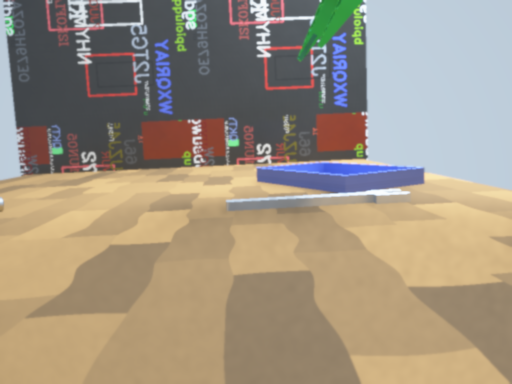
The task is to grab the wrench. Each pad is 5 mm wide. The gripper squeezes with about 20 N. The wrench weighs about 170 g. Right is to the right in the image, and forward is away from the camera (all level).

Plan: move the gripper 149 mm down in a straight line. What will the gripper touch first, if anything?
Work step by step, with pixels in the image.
Path of the gripper's tip: (308, 53) to (312, 194)
Height above the table: 147 mm to -1 mm
After 131 mm, a finger hits the tray at (306, 172).
Answer: The tray
